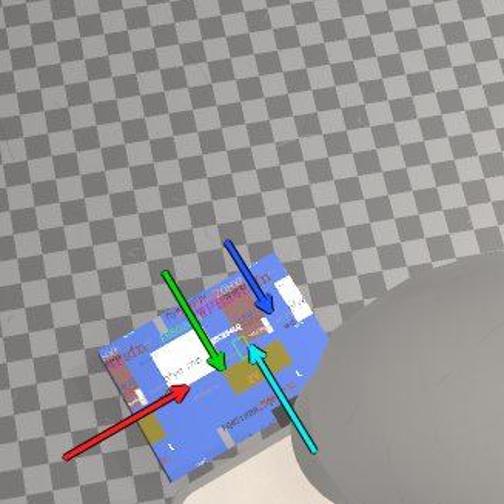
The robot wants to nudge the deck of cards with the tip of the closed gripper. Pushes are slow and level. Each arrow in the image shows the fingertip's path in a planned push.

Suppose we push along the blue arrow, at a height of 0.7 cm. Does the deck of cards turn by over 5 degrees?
Yes
